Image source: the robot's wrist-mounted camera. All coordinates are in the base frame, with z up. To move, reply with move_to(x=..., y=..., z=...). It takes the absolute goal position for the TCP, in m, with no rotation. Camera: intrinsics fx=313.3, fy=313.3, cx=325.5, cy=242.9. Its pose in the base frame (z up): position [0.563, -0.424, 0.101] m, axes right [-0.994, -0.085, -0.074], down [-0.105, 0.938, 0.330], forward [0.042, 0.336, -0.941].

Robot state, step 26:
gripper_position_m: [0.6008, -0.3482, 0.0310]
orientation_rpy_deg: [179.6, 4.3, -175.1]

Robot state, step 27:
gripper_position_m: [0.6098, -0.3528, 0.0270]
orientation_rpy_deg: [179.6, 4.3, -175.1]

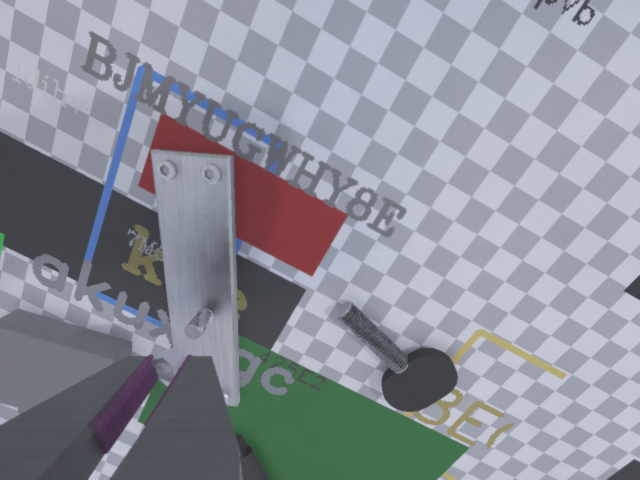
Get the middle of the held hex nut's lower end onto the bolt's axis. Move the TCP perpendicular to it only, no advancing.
move_to(x=0.6097, y=-0.3562, z=0.0270)

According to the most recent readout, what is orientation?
[179.6, 4.3, -175.1]
